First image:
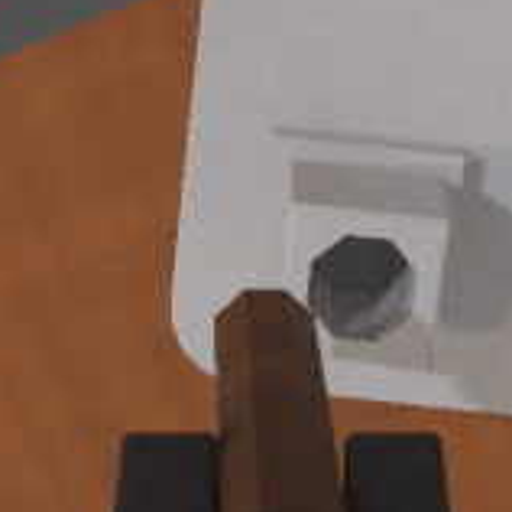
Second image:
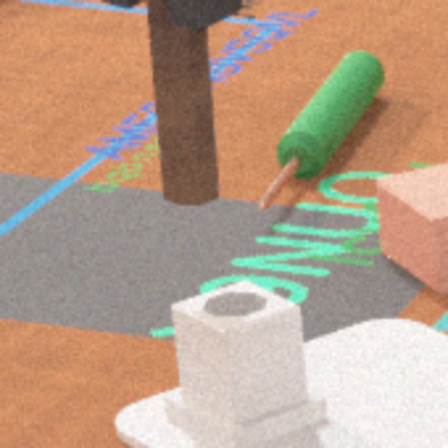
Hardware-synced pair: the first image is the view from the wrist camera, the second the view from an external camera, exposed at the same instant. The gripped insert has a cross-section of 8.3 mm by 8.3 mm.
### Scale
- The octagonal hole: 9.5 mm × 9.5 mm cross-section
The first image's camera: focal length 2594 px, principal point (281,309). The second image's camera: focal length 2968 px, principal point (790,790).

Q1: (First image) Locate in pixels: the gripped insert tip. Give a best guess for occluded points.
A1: (264,335)
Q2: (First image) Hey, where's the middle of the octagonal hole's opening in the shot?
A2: (361,288)
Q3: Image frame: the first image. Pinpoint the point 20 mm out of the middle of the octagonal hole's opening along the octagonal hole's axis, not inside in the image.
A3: (369,363)
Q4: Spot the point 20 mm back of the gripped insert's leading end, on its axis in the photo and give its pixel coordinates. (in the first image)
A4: (272,419)
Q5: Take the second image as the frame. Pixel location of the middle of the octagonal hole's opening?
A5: (235,304)
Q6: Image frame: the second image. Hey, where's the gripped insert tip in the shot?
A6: (191,195)
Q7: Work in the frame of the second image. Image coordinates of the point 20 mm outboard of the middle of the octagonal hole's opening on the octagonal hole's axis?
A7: (222,179)
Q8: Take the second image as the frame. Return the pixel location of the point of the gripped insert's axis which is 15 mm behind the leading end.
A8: (184,100)
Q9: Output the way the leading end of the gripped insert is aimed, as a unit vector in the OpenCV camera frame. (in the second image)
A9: [-0.04, 0.83, 0.56]
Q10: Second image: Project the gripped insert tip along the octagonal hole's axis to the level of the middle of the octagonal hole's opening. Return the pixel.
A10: (201,288)
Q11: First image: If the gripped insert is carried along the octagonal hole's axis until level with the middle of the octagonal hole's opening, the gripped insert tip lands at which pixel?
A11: (265,280)
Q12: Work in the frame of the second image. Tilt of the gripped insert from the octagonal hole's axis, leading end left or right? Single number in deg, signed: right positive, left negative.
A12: -1.4
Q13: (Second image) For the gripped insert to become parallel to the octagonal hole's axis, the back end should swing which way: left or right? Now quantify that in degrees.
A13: 1.4 degrees left
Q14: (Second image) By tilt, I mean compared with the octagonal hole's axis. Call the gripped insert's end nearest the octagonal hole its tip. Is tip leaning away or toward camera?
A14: away
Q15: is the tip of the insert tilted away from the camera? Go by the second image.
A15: yes
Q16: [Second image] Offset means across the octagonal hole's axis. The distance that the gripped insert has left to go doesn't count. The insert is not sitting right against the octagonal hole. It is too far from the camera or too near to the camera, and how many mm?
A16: Too far from the camera, by 7 mm.
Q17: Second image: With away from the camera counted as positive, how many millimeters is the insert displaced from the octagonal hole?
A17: 7 mm
